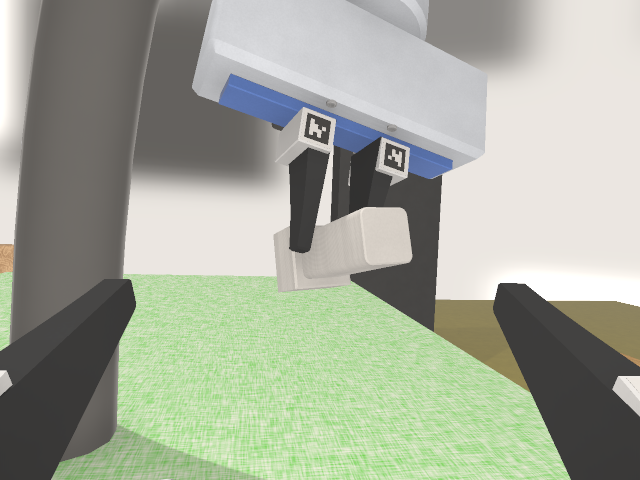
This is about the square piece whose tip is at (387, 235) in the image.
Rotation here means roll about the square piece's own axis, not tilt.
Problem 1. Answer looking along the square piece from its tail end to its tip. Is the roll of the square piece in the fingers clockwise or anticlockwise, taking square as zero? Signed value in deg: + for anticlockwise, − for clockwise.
-15

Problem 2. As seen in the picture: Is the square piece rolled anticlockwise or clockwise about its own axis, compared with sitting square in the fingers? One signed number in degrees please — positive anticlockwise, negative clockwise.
+15

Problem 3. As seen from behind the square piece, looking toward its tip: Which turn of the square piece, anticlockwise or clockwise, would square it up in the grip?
Anticlockwise

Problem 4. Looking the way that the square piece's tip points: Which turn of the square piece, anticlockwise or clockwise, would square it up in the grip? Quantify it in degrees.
15° anticlockwise
